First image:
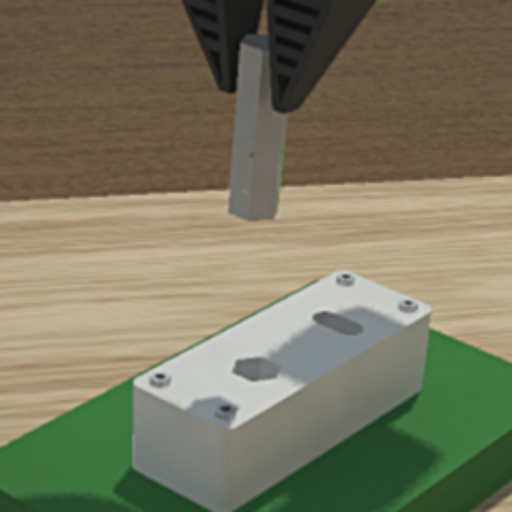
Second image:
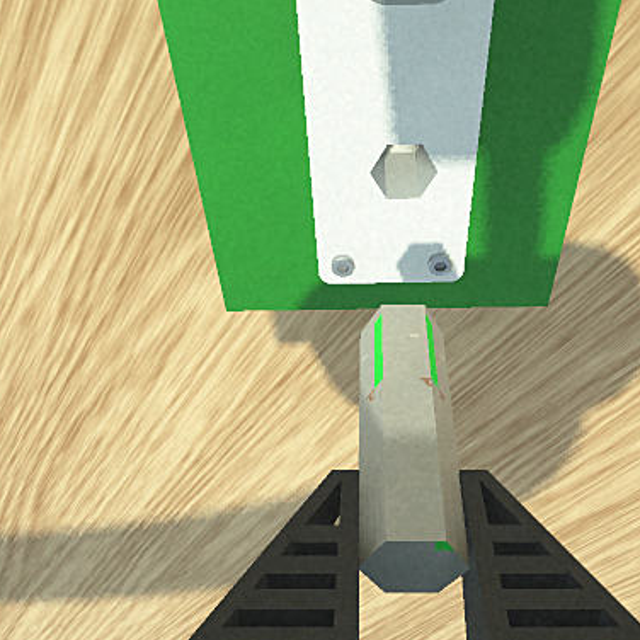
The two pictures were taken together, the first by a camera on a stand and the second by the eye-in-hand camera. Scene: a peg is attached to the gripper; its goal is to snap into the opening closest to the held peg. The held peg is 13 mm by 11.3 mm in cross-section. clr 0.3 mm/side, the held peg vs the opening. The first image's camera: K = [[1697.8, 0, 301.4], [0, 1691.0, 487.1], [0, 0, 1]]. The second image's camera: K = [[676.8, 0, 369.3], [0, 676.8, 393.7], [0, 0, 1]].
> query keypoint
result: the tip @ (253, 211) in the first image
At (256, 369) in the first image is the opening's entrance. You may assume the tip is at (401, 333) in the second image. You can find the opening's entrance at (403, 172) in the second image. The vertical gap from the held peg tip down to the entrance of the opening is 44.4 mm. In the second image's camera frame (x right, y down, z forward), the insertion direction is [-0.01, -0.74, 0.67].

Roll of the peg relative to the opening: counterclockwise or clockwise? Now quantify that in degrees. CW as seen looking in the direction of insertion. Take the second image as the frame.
clockwise, 1°
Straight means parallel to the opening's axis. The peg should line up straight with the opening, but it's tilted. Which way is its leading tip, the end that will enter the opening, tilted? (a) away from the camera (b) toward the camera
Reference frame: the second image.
a
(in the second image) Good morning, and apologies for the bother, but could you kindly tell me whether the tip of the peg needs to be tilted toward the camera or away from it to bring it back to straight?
Toward
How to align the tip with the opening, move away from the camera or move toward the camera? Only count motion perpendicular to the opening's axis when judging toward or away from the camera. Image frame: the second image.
toward
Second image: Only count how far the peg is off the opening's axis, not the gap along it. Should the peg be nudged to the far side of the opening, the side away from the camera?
No
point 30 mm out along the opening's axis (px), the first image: (263, 264)
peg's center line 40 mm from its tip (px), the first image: (266, 49)
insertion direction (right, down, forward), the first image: [-0.07, 0.82, 0.57]
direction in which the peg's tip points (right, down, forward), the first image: [-0.09, 0.84, 0.53]
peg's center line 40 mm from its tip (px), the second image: (413, 555)
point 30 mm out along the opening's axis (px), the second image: (411, 265)
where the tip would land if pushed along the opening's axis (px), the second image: (392, 183)
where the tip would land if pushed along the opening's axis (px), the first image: (243, 369)
